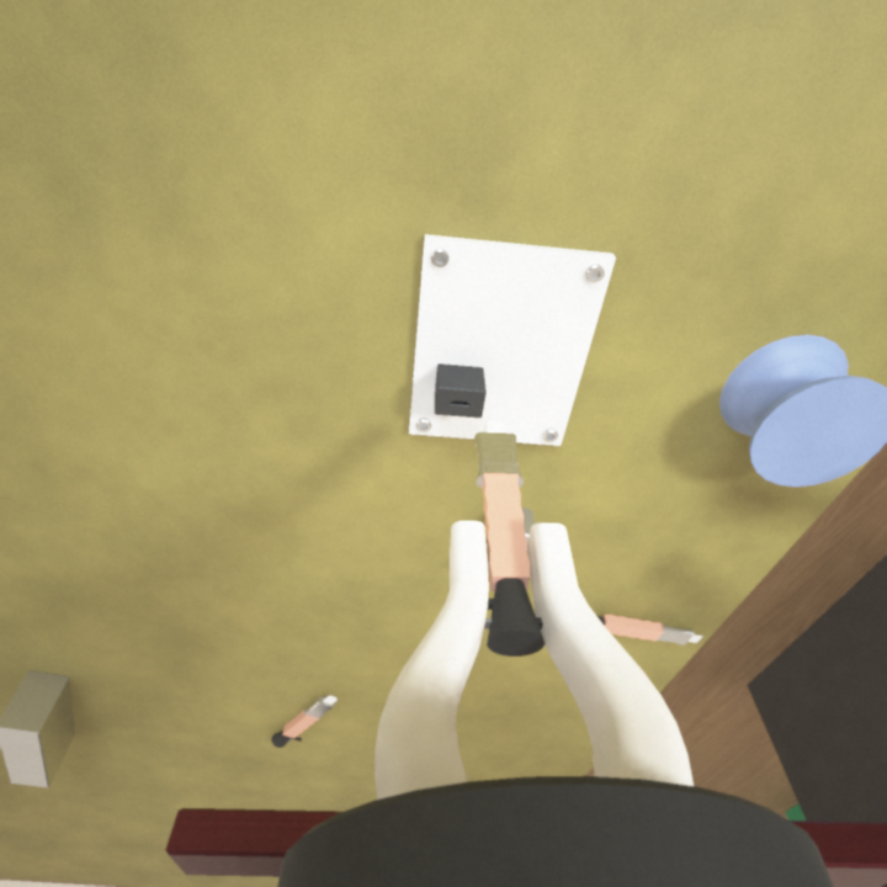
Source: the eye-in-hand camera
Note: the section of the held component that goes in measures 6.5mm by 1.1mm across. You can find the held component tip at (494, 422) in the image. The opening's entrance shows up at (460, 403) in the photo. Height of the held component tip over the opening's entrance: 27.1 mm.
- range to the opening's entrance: 20.2 cm
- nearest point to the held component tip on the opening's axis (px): (462, 452)
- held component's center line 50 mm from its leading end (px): (506, 552)
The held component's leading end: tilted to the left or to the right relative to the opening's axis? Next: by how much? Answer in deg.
right, 0.7°
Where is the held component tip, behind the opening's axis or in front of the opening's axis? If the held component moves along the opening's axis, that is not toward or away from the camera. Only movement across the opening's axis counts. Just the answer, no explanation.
in front
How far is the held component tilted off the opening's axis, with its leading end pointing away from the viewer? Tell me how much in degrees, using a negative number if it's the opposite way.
-1.1
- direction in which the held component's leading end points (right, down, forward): [0.01, -0.64, 0.77]
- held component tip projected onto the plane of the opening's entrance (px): (488, 375)
